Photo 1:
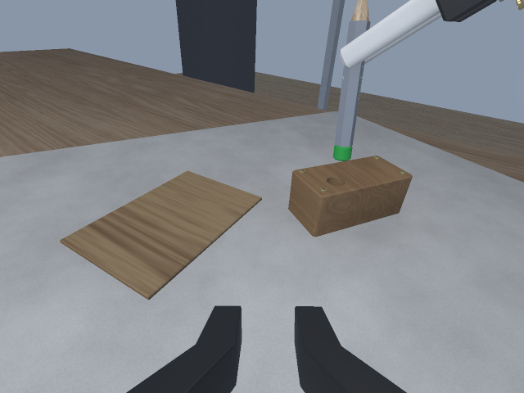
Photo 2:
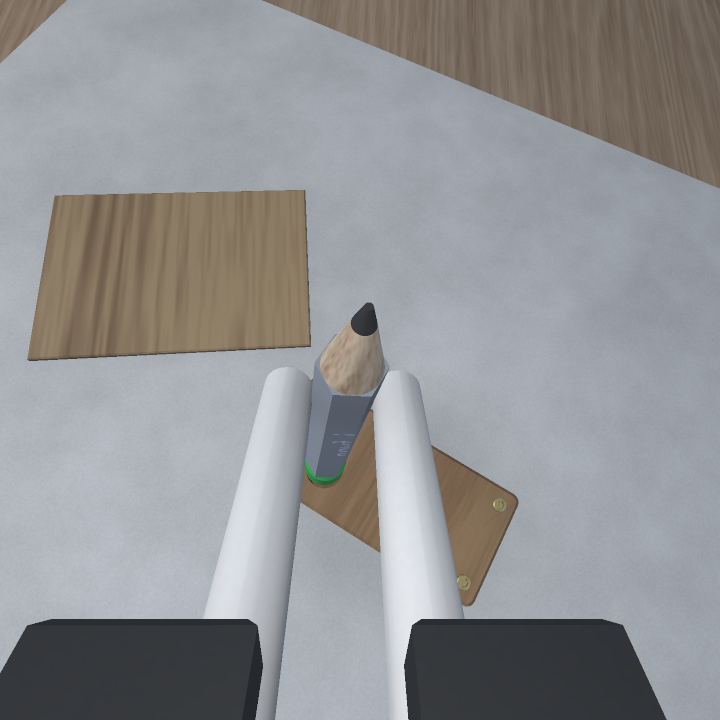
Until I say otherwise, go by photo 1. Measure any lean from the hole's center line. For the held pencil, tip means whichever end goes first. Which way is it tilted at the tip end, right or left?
right
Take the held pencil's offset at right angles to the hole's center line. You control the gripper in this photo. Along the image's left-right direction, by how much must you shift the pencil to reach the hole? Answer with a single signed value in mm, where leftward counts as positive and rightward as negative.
+0.7 mm
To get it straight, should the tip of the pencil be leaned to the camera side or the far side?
Lean it 6° to the far side.
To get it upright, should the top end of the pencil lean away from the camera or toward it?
toward
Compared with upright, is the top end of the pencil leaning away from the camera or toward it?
away
